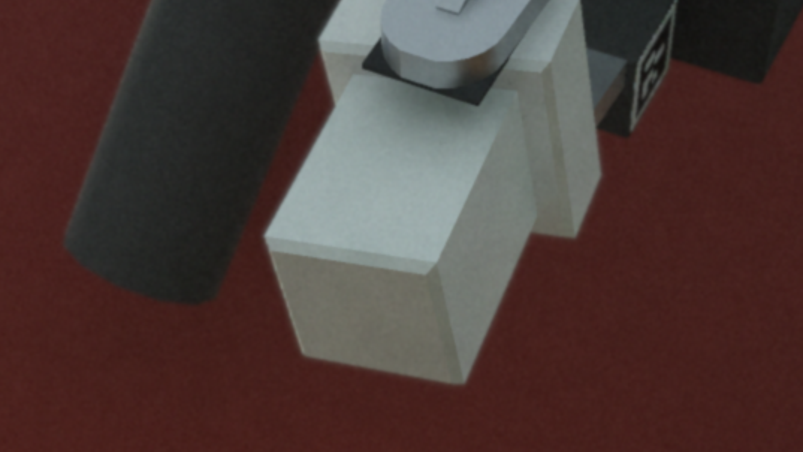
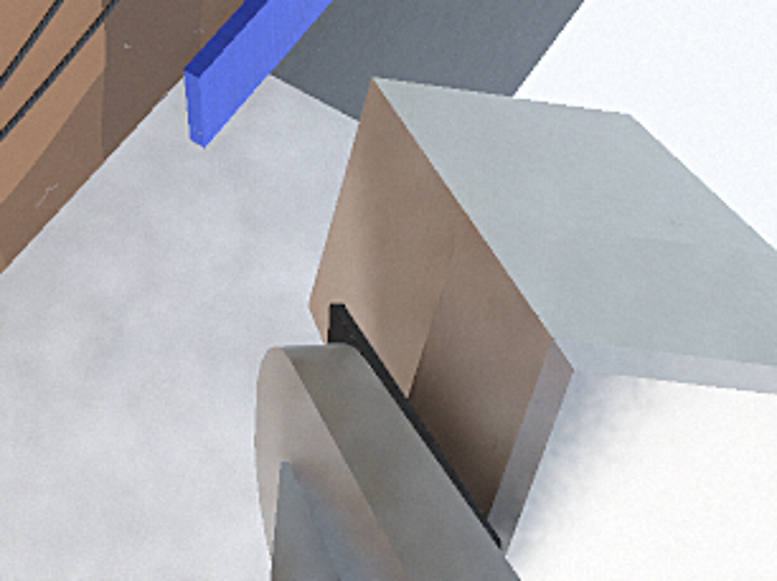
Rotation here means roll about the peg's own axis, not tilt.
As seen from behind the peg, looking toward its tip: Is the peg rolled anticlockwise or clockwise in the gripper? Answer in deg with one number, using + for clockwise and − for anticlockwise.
9.0
